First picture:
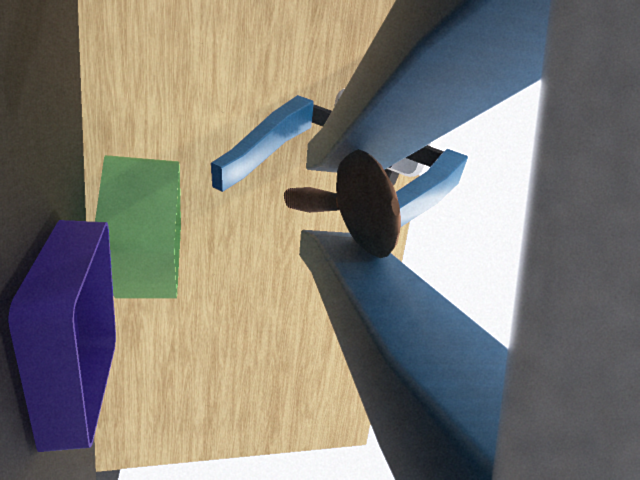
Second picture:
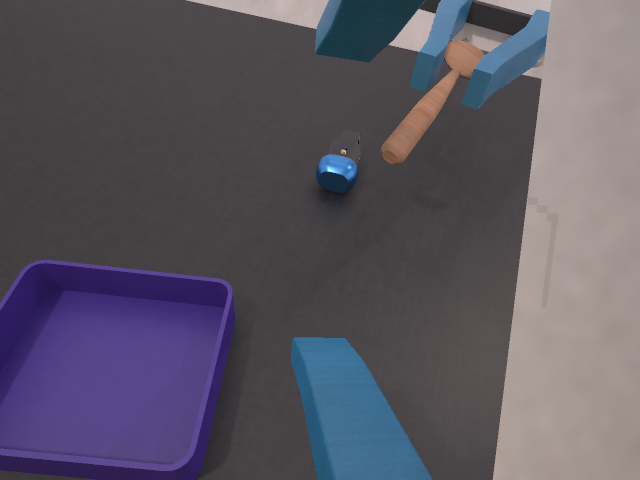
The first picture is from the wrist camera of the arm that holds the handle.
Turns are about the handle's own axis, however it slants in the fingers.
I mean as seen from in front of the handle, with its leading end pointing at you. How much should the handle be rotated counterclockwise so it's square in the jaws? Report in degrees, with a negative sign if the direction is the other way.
18

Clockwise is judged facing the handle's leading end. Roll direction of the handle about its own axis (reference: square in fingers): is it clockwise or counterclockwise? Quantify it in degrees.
clockwise, 18°
